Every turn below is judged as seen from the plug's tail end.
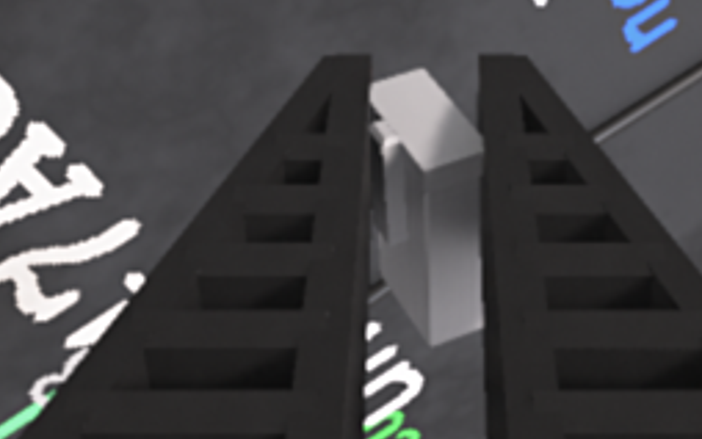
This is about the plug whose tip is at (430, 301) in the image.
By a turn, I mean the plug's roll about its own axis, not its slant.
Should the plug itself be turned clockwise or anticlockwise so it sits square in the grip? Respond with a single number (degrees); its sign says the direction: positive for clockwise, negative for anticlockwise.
25.9
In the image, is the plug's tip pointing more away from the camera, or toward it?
Away
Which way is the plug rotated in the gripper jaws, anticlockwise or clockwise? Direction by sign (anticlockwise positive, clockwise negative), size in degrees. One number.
25.9
